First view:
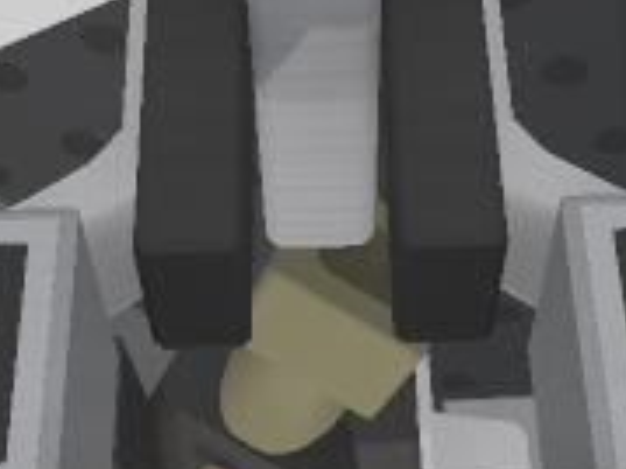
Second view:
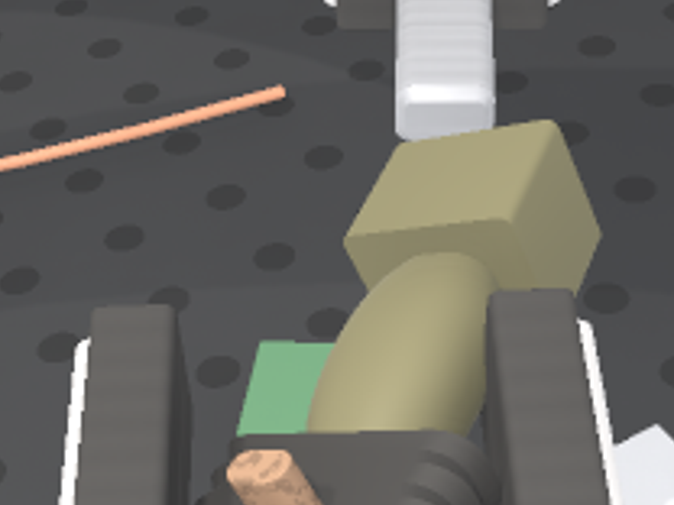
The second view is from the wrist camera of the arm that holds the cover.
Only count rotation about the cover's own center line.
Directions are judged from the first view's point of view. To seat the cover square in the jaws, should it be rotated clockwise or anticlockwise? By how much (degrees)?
25° anticlockwise
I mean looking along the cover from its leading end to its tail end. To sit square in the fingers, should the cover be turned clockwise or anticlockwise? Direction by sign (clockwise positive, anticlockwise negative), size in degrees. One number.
-25
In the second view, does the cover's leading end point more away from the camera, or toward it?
Away
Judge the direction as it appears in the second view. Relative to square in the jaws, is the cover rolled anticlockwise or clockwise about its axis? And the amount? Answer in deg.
25° anticlockwise
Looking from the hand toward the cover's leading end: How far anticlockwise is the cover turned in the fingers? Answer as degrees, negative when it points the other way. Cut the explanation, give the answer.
25
